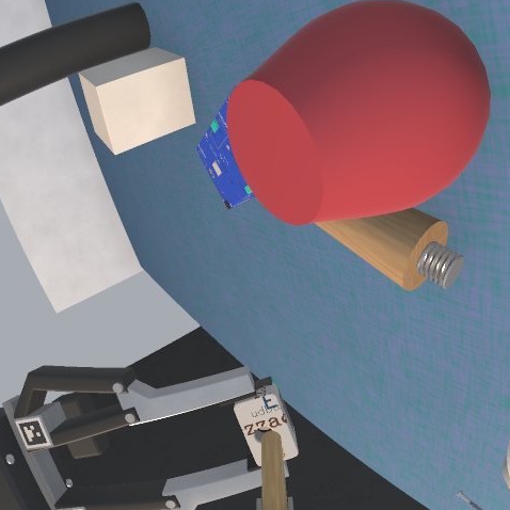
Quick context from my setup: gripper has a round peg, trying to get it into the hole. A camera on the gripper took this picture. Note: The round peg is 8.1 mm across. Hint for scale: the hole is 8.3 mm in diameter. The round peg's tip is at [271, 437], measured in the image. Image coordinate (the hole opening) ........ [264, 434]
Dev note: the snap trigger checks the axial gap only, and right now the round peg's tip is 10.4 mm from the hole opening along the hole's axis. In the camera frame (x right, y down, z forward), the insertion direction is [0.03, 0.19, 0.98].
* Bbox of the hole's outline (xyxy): [254, 426, 273, 442]
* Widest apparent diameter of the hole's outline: 19 px
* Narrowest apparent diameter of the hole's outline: 16 px
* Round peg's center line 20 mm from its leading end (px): [272, 463]
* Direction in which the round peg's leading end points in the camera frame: [0.02, 0.08, 1.00]
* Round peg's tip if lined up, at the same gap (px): [264, 444]
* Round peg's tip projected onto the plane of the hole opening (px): [270, 428]
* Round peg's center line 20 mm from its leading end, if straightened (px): [272, 458]

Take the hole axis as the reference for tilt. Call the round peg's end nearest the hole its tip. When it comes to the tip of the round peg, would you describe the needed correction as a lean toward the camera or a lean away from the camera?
Away

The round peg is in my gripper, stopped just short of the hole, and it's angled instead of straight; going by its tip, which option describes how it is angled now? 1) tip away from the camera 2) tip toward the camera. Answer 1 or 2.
2

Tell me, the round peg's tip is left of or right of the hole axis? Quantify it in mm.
2.9 mm right

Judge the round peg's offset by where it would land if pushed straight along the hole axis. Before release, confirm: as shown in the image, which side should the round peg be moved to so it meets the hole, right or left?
Left

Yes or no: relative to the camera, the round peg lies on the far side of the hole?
No

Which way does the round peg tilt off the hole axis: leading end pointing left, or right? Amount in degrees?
1 degree left
